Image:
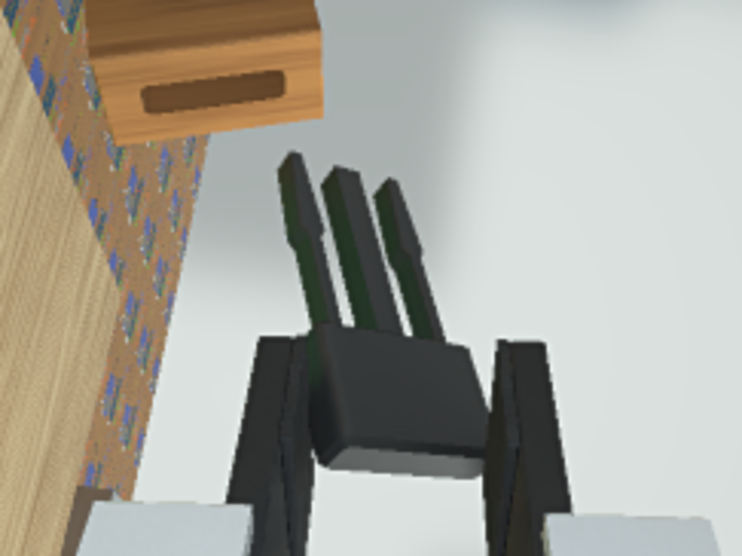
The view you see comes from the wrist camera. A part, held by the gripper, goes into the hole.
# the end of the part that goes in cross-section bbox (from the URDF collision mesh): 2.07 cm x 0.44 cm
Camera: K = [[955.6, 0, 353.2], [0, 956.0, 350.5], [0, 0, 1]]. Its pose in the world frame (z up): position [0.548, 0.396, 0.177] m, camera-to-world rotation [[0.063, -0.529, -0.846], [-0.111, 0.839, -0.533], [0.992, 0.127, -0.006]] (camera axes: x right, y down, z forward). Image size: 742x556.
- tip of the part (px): (338, 176)
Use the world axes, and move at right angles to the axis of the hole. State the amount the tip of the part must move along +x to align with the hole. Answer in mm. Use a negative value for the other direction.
0
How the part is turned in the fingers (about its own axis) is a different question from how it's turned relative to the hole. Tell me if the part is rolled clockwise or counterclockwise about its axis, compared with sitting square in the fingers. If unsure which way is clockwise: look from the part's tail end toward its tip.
clockwise
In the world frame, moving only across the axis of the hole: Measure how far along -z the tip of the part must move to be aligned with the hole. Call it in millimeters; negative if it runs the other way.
15
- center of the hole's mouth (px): (214, 92)
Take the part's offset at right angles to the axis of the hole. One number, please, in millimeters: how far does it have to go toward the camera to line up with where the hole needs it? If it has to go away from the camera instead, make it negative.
+2 mm
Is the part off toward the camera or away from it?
away
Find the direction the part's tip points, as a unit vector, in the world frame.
[-0.01, -0.95, -0.31]
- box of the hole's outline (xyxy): [139, 70, 285, 114]
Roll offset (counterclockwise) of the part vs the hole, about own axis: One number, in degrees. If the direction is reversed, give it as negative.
-31
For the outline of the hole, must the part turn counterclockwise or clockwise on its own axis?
counterclockwise
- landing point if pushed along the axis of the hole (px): (315, 83)
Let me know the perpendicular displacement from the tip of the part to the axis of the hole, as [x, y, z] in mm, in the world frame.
[0.0, 4.8, -15.1]
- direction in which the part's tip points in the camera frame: [-0.20, -0.83, 0.52]
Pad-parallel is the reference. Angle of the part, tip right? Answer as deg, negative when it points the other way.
-14
